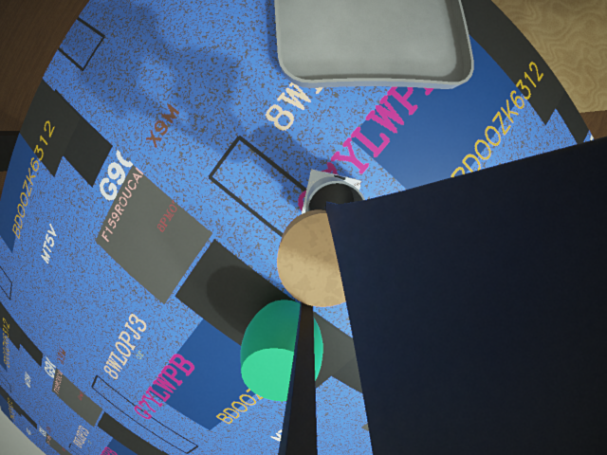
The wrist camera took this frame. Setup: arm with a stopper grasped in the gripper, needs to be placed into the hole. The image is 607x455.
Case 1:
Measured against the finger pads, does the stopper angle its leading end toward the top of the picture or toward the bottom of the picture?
down
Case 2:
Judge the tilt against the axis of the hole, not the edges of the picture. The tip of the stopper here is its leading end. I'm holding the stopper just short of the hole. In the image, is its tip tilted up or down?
Down
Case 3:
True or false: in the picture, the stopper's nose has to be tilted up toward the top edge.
True
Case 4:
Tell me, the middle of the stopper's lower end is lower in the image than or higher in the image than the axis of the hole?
lower
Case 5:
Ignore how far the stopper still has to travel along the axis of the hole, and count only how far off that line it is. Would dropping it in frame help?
No
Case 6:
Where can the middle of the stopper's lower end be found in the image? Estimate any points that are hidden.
[312, 237]
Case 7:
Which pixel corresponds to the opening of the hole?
[336, 212]
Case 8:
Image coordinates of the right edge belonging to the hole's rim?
[365, 212]
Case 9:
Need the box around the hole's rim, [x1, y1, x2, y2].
[307, 183, 365, 240]
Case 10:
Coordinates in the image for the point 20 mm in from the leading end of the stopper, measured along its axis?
[317, 246]
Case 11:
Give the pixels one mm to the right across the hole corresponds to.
1.8
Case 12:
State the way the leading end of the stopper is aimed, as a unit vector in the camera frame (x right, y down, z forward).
[-0.07, -0.14, 0.99]
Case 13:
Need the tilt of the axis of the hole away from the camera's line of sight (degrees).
11
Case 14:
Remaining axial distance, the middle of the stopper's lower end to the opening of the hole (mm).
Hard to tell from nearly end-on: about 8 to 25 mm. A side view would settle it.
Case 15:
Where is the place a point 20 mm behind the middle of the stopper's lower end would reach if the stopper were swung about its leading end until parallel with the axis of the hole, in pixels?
[312, 249]
